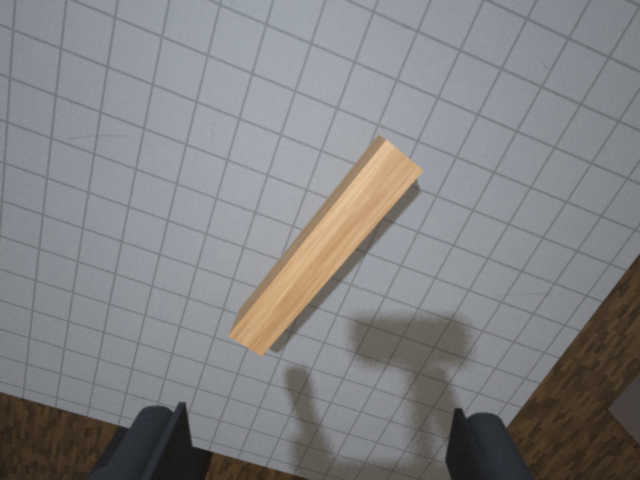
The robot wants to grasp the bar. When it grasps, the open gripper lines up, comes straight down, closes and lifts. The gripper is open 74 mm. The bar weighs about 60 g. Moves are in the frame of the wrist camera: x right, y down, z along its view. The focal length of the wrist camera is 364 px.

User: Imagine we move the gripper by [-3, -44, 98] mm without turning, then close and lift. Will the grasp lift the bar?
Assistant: Yes

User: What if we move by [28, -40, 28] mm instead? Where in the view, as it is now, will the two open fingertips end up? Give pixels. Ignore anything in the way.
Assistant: [295, 278] and [499, 282]

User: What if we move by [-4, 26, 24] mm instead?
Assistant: [203, 466] and [413, 471]
